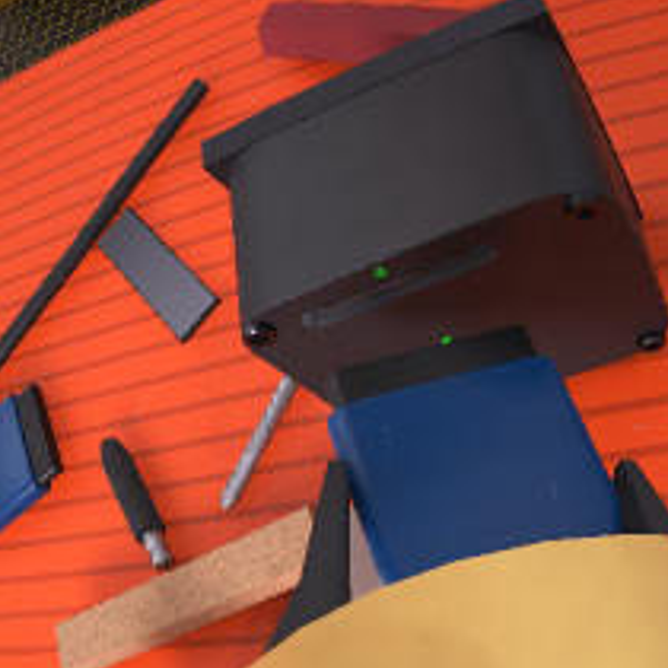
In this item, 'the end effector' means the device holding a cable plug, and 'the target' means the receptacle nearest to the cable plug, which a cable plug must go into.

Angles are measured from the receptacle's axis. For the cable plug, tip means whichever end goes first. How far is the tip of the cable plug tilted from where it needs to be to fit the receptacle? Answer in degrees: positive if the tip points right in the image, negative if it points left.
-10°
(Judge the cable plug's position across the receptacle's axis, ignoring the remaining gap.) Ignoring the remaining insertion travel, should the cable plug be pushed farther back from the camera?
No.
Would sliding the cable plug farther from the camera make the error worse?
Yes
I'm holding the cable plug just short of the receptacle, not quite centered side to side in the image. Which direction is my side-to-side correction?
Leftward.
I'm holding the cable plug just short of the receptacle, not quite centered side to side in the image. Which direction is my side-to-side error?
Rightward.
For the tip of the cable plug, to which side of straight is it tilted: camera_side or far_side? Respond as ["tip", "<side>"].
["tip", "far_side"]
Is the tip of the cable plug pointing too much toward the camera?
No
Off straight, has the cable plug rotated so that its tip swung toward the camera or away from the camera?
Away from the camera
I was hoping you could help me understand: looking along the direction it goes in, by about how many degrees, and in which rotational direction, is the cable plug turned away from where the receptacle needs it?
29° clockwise
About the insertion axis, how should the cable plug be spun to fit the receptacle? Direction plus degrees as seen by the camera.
CCW 29°
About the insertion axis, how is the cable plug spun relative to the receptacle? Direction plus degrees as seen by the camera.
CW 29°
